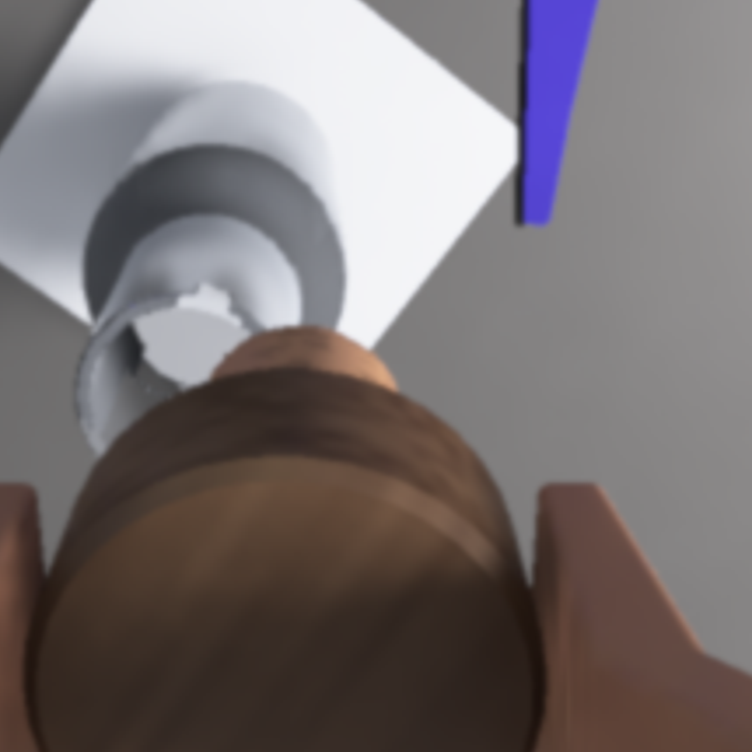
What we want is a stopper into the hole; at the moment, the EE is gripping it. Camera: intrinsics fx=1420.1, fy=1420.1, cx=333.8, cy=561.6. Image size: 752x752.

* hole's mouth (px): (185, 401)
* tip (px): (300, 422)
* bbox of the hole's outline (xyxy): [90, 308, 281, 490]
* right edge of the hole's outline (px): (279, 416)
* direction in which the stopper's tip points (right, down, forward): [0.00, -0.46, 0.89]
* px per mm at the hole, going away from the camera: 8.0
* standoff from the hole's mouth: 45 mm
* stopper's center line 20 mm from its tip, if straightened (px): (299, 514)
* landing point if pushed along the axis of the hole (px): (302, 291)

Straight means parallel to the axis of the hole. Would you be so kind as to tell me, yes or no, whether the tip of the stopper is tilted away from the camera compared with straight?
No

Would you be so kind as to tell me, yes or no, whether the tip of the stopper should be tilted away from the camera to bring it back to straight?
Yes

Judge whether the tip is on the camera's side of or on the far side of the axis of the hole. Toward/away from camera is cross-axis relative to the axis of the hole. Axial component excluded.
camera's side
